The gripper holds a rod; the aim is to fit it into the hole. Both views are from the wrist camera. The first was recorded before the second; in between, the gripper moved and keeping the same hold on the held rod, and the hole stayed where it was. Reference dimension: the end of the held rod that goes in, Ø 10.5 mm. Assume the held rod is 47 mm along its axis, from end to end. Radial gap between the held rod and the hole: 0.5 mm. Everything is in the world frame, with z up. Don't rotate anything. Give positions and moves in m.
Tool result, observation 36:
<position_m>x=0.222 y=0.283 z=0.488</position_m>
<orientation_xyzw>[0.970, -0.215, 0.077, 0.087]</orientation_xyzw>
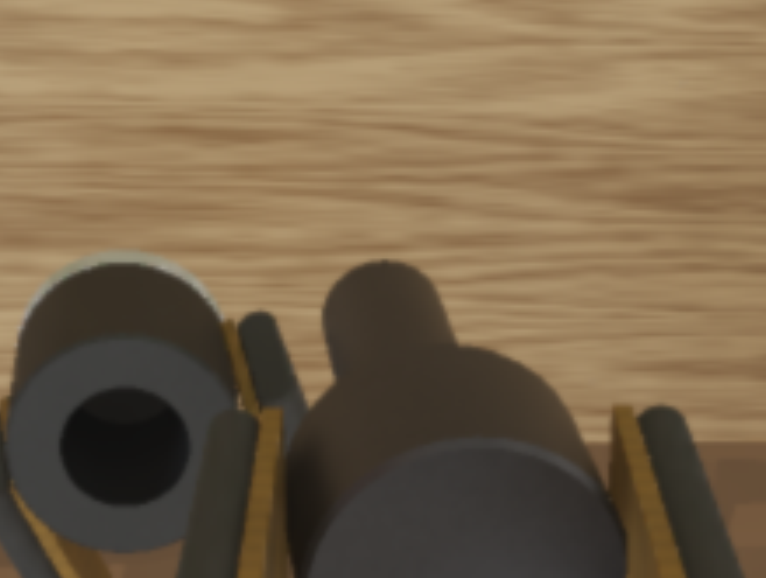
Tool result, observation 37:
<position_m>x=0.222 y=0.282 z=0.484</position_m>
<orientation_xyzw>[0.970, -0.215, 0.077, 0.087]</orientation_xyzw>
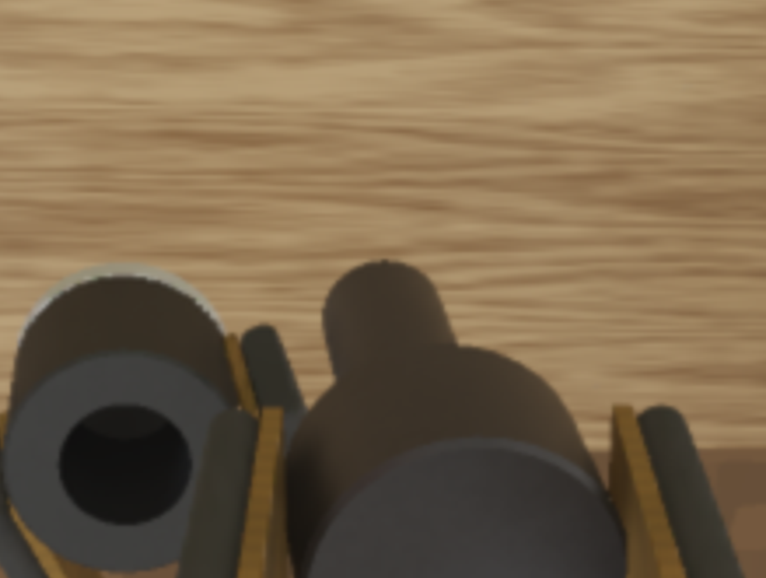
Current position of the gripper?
x=0.222 y=0.282 z=0.484
